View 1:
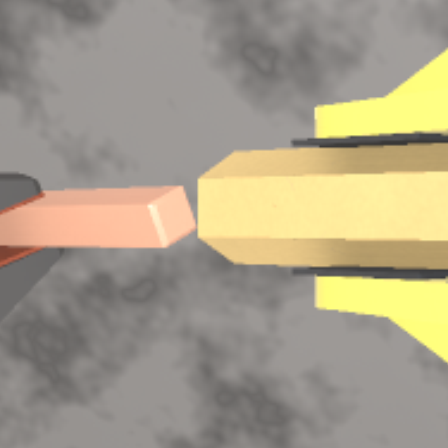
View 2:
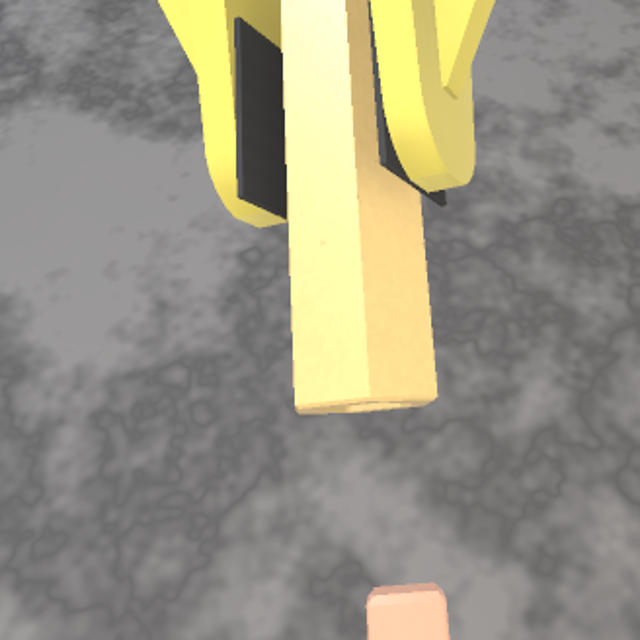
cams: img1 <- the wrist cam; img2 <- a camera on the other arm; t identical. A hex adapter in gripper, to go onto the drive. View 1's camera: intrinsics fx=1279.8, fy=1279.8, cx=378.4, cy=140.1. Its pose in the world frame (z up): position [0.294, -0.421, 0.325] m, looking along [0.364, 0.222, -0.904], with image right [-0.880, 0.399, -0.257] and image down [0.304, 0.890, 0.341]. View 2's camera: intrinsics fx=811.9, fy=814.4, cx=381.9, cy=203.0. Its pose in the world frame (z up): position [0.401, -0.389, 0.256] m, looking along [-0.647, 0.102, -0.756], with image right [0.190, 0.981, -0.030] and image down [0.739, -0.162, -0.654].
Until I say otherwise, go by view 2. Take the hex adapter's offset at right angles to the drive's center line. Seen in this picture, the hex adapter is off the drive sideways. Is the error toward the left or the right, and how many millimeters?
Toward the left, 2.3 mm
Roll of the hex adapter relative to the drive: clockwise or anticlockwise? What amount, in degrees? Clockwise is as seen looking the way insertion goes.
Clockwise, 24.0°
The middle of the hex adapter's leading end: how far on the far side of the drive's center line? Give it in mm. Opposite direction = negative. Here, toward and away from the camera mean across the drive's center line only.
-2.6
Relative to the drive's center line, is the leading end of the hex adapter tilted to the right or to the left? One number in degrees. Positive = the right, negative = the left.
-0.3
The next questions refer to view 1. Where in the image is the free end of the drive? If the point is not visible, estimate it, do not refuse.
[176, 216]
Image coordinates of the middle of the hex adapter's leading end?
[232, 207]
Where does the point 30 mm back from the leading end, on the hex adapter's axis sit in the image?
[425, 206]
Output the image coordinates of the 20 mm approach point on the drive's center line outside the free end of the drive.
[284, 215]
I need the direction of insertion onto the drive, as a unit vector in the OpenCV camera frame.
[-0.75, 0.05, 0.66]
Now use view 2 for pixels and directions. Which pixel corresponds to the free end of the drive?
[405, 588]
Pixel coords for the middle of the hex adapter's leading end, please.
[364, 407]
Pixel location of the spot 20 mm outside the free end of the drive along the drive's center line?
[386, 345]
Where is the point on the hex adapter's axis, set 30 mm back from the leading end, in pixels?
[344, 87]
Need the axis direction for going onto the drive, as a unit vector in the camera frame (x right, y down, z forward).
[0.07, 0.95, -0.31]
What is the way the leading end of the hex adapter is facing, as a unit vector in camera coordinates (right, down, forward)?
[0.07, 0.95, -0.31]
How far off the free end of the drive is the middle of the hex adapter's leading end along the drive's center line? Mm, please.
14.5 mm
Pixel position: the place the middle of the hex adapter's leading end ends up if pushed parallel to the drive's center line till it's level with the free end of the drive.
[376, 595]
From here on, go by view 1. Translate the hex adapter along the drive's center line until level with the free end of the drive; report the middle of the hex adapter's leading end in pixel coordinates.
[155, 208]
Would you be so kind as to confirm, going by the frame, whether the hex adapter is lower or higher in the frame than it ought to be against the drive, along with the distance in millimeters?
Higher, 1.0 mm
